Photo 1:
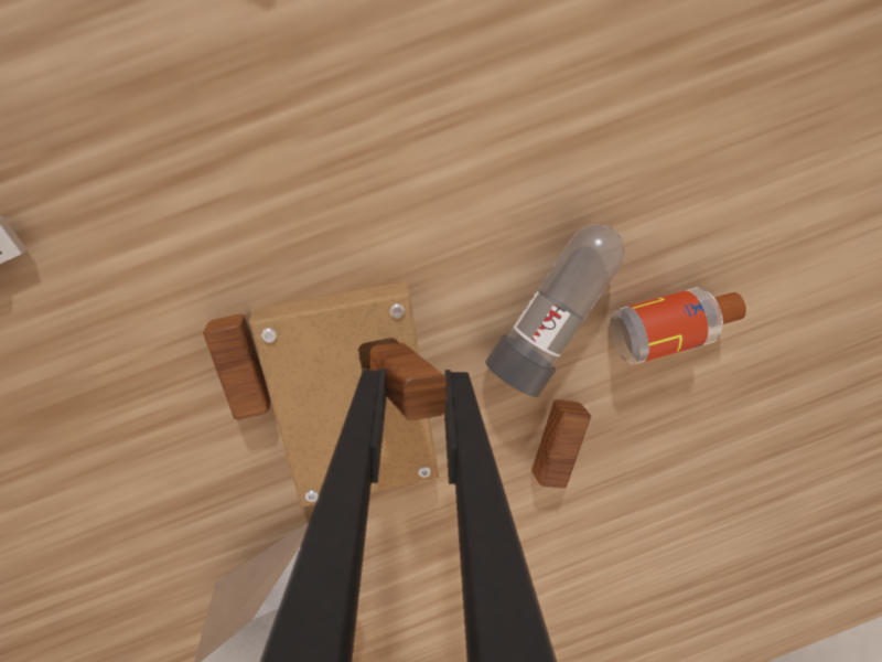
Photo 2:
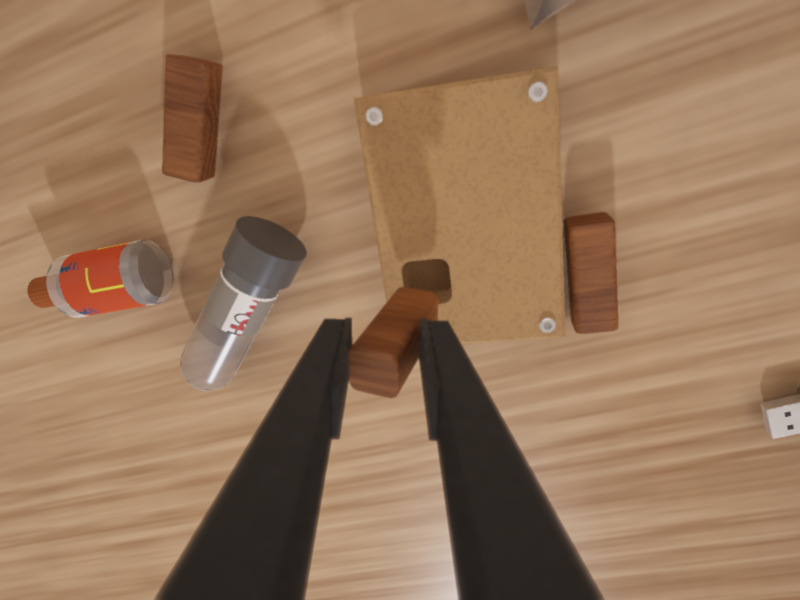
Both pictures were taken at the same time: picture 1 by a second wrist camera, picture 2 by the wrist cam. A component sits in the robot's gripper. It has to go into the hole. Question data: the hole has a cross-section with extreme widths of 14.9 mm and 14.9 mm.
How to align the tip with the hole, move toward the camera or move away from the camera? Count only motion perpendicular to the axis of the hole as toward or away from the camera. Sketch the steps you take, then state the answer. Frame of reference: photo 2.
Photo 2: tip at x=417, y=308, hole at x=426, y=282
Photo 1: tip at x=388, y=362, hole at x=380, y=359
Let g be the gap along the axis, d the offset away from photo 2's camera, and s the offset to the right in photo 2
s ≈ -0.9 mm
In photo 2 it looks 8.0 mm out along the axis: 0.36 g + 0.93 d + 0.01 s = 8.0
In photo 1 it looks 1.6 mm out along the axis: 0.41 g - 0.84 d - 0.34 s = 1.6
Solving: g = 11.6 mm, d = 4.1 mm
=> toward
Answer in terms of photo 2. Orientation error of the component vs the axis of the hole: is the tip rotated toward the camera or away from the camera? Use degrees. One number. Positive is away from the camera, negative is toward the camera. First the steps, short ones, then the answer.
Tip at x=417, y=308
30 mm back along its center line: x=379, y=363
If it were straight, that would be at x=404, y=356
The difference has a component of 15.3 px away from the camera
At about 3.51 px/mm, that's 15.3 / 3.51 = 4.4 mm
Its back end leans asin(4.4 / 30) = 8° that way, so its tip points toward the camera
=> -8
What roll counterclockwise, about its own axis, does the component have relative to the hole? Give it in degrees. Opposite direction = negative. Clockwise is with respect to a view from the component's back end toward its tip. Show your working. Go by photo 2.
Across its tip, its midline runs from x=397, y=304 to x=436, y=311
Matched to the hole, that would run from x=398, y=307 to x=436, y=308
So it's rolled about 9° clockwise
=> -9
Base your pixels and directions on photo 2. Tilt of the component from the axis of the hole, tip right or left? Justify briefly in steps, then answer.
Tip at x=417, y=308
30 mm back along its center line: x=379, y=363
If it were straight, that would be at x=404, y=356
The difference has a component of 22.5 px left
At about 4.03 px/mm, that's 22.5 / 4.03 = 5.6 mm
Its back end leans asin(5.6 / 30) = 11° that way, so its tip points right
=> right
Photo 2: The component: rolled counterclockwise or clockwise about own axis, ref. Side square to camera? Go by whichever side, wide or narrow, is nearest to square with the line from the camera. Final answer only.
counterclockwise
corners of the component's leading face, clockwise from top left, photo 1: x=370, y=347, x=405, y=343, x=406, y=376, x=372, y=381
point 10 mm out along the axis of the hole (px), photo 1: x=383, y=370
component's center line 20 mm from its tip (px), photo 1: x=408, y=381
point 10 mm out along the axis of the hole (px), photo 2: x=423, y=294
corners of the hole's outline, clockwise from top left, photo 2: x=400, y=262, x=448, y=257, x=453, y=302, x=406, y=306
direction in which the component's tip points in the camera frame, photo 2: [0.35, -0.46, 0.81]
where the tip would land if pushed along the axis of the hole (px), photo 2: x=421, y=293
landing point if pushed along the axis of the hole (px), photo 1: x=385, y=348
